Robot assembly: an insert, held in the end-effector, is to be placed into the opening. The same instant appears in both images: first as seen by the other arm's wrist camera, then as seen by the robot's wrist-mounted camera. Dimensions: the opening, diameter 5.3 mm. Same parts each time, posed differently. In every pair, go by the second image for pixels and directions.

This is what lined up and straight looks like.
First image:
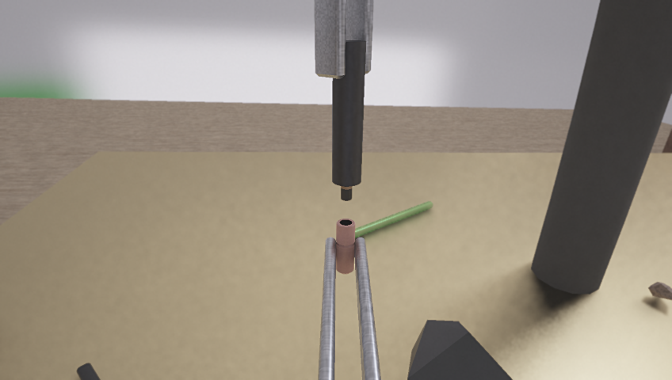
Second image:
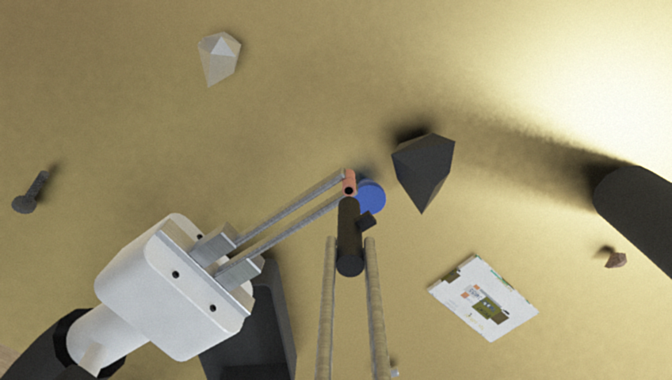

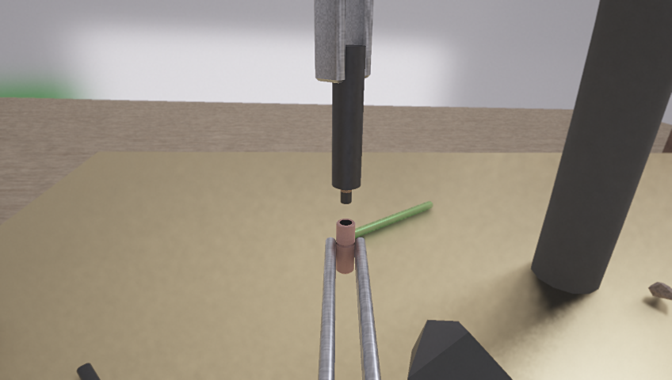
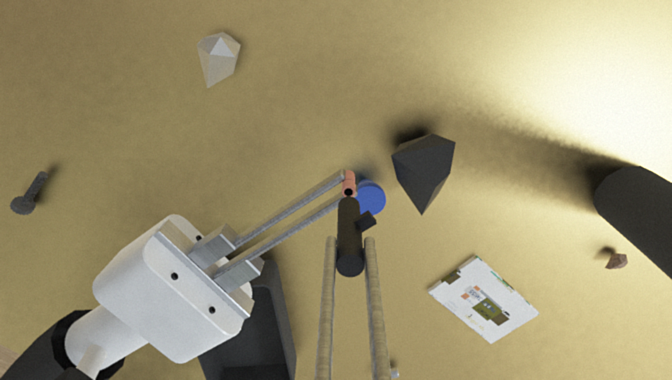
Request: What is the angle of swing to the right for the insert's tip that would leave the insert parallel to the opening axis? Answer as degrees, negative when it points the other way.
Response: 0

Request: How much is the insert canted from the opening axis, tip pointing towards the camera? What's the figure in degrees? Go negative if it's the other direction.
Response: 0
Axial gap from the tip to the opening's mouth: 9 mm

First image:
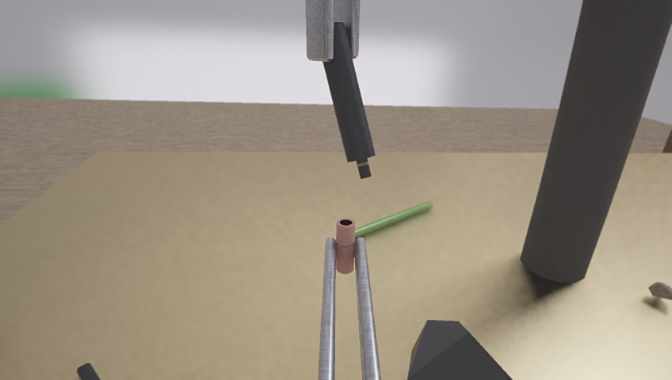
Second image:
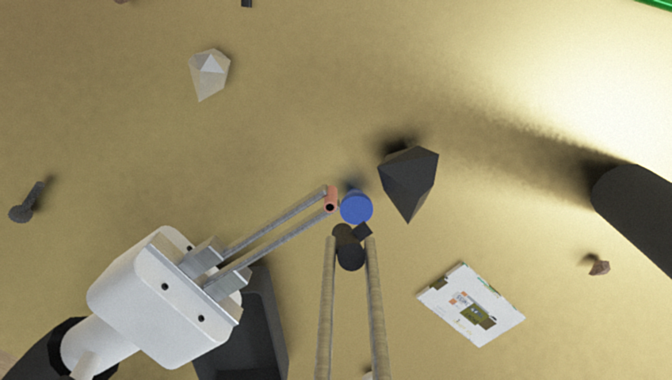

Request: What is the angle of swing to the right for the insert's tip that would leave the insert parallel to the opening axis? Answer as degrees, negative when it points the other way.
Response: 3

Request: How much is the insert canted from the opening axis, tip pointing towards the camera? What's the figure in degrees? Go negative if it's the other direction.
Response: -22
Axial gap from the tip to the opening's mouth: 19 mm

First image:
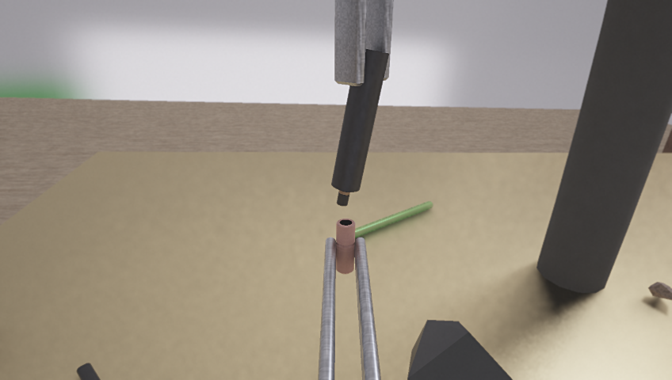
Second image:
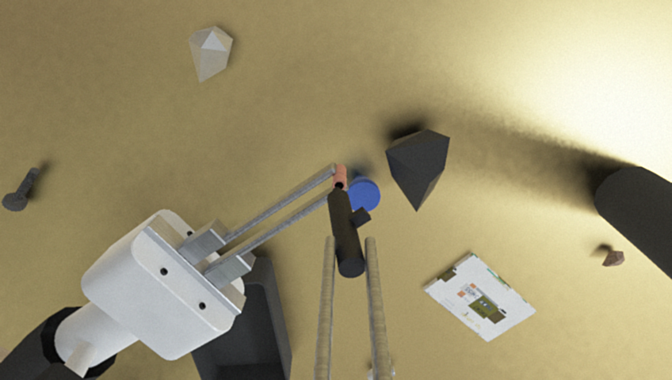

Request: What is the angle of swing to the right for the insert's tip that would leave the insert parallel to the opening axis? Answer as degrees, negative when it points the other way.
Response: 8

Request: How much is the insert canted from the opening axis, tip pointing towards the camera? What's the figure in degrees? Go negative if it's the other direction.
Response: 6
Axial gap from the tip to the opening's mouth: 9 mm
